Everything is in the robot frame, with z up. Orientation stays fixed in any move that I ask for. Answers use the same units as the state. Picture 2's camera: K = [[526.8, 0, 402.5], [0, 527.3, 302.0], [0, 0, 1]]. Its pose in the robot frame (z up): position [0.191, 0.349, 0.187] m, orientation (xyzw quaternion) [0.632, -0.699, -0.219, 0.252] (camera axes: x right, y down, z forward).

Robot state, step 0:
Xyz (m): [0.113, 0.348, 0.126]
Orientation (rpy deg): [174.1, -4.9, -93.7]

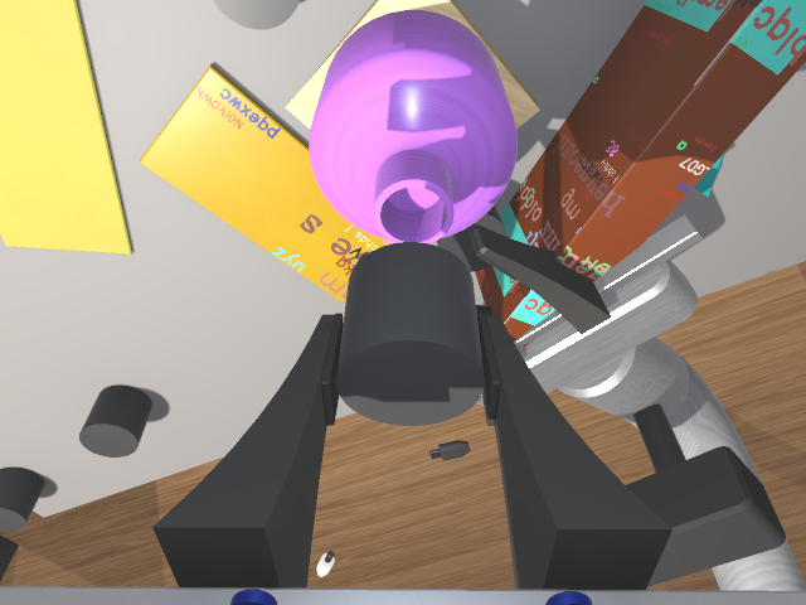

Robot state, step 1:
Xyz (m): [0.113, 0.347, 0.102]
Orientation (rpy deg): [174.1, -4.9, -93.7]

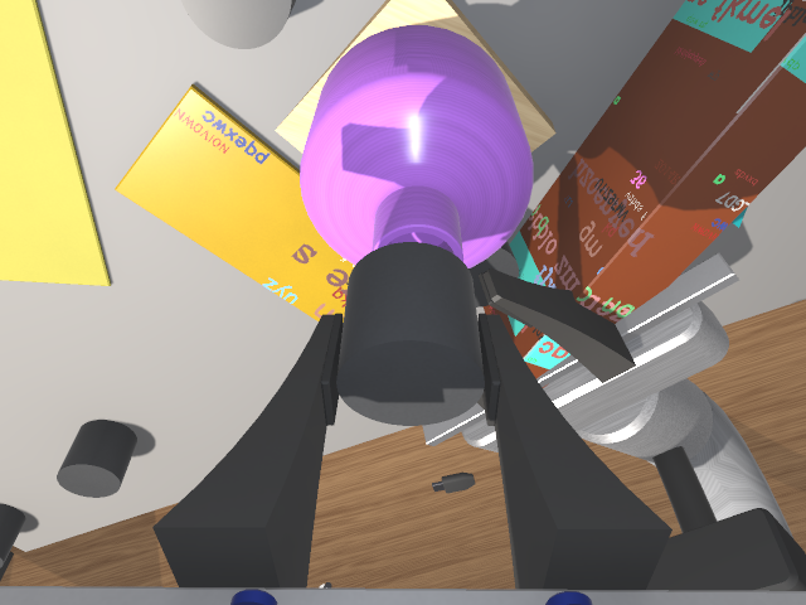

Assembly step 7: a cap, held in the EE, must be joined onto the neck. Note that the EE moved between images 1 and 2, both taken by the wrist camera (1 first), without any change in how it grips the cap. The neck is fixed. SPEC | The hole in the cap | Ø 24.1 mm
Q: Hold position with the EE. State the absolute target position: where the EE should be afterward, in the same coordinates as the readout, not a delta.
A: [0.113, 0.347, 0.102]
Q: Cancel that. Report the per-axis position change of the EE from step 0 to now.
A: [0.000, -0.001, -0.024]
